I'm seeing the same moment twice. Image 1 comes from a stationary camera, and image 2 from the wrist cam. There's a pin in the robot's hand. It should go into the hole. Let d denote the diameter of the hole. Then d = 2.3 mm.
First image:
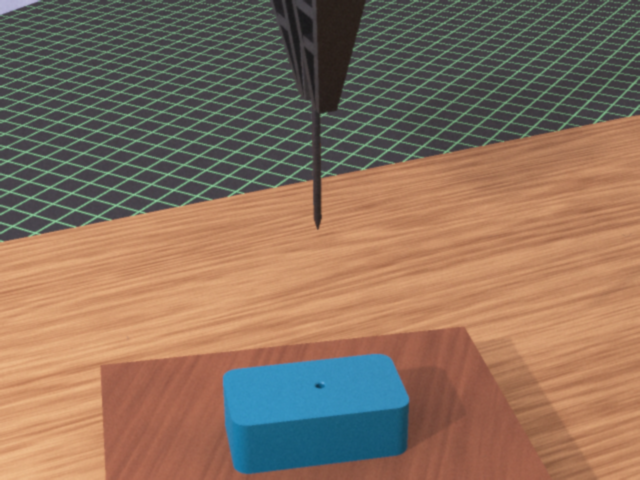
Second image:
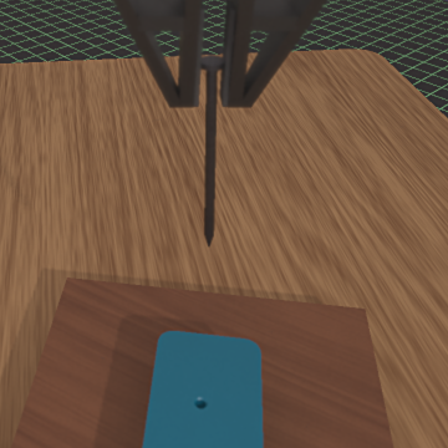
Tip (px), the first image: (317, 229)
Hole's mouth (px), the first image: (320, 385)
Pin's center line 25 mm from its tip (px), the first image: (316, 128)
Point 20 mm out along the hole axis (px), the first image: (319, 315)
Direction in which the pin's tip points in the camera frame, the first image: [0.01, 0.90, 0.43]
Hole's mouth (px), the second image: (200, 403)
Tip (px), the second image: (208, 246)
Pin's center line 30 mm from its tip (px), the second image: (211, 107)
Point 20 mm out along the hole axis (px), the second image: (205, 334)
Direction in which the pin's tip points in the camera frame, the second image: [0.04, 0.90, 0.44]
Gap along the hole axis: 43 mm
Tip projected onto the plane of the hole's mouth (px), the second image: (198, 404)
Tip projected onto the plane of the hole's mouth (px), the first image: (318, 384)
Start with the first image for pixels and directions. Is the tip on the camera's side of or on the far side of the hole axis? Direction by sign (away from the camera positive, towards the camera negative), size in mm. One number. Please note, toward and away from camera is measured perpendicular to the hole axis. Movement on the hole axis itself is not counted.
0
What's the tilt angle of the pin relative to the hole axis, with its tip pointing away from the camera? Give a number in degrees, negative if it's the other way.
-2
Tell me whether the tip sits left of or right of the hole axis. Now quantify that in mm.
0 mm
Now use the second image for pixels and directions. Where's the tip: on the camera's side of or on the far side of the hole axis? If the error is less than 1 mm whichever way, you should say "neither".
neither
